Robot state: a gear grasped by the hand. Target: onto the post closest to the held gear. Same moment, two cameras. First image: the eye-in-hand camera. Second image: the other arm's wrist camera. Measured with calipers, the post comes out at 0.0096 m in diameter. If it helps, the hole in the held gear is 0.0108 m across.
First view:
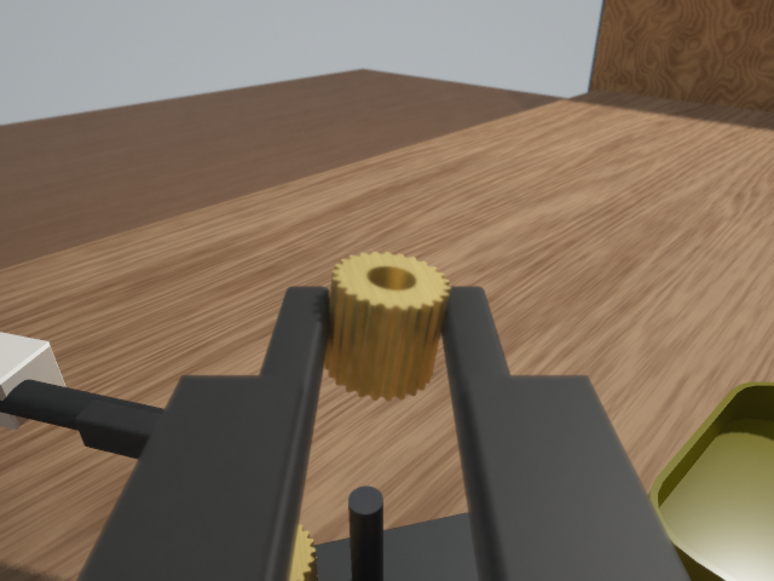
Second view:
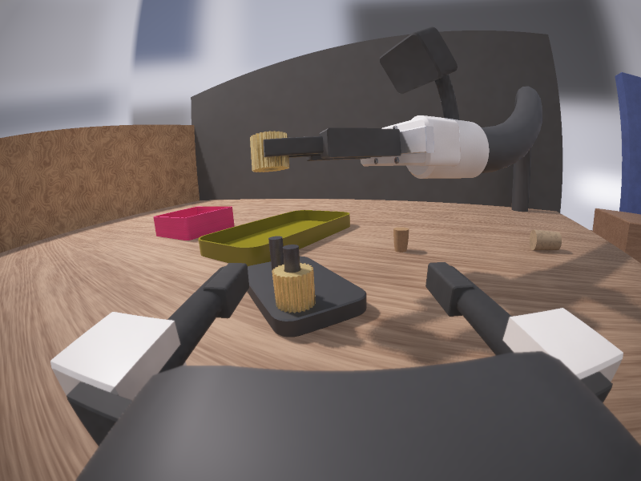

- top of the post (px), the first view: [365, 499]
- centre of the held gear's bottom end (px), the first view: [378, 365]
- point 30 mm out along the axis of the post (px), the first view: [363, 416]
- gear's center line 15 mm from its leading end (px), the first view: [386, 310]
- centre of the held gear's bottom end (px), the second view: [270, 169]
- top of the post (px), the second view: [275, 237]
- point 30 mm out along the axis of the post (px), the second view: [271, 193]
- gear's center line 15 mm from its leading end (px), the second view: [269, 147]
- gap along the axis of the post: 46 mm
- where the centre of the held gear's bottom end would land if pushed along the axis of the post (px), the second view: [276, 236]
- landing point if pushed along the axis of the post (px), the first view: [379, 502]
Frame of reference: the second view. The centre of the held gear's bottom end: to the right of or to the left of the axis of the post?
right
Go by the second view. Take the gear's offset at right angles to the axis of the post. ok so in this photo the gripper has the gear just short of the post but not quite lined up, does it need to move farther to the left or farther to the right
farther to the left
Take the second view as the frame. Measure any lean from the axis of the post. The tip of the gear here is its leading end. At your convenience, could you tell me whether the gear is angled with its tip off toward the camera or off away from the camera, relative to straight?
Toward
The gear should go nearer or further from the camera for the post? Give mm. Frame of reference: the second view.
Nearer, 4 mm.
